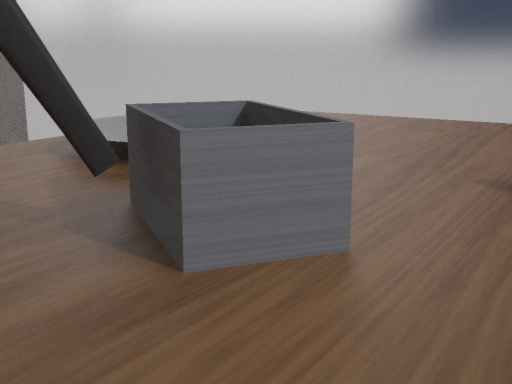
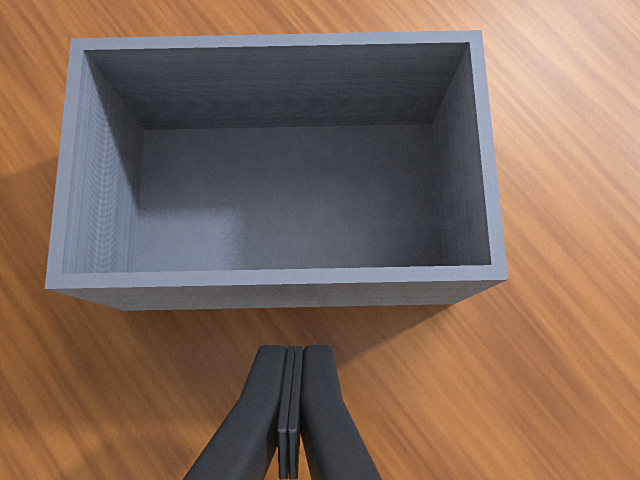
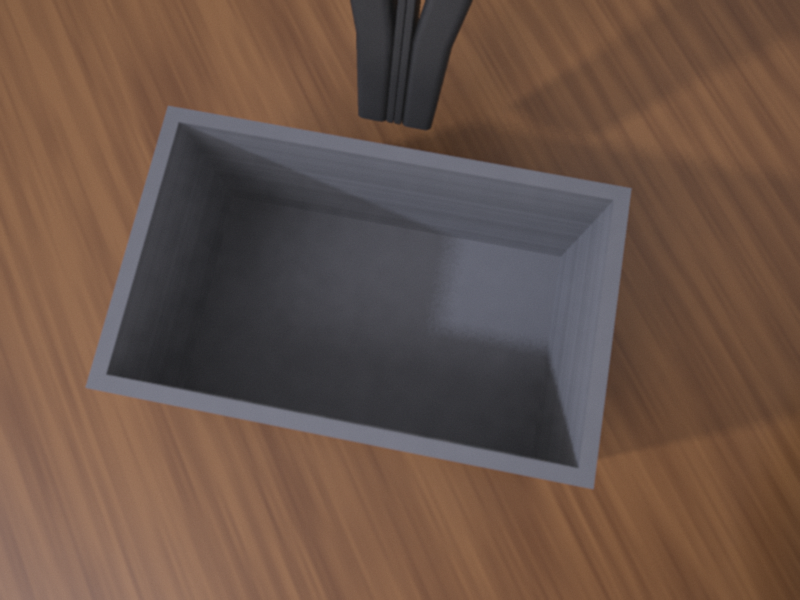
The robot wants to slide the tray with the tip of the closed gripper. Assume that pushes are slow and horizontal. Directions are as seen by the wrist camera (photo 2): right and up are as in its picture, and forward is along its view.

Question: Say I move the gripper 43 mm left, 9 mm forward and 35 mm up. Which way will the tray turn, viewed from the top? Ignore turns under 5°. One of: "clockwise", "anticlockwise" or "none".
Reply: clockwise

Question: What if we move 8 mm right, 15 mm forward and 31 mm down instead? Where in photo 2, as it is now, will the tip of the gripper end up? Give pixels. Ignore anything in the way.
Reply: (323, 450)

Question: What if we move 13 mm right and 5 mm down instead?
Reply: (340, 381)
